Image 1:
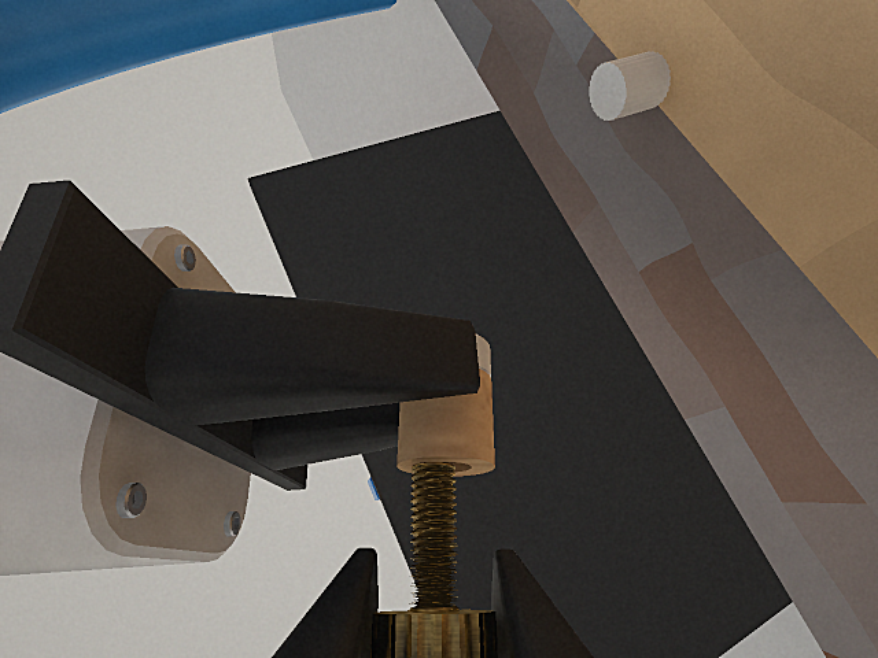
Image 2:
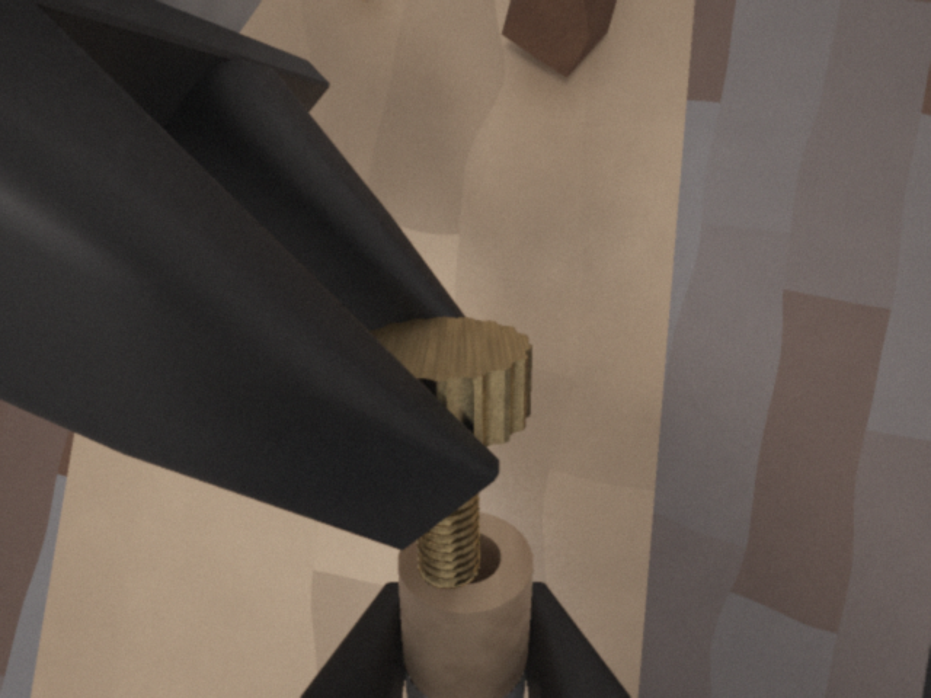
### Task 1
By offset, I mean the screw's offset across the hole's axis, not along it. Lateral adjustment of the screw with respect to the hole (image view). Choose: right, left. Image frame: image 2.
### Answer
Right

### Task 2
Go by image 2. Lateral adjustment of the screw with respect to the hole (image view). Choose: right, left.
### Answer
Right

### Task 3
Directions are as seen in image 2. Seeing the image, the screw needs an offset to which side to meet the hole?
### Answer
The right

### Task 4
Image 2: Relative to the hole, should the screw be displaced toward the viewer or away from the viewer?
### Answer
Away from the viewer

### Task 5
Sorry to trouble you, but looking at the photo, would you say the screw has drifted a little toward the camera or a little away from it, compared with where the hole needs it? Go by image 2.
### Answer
toward
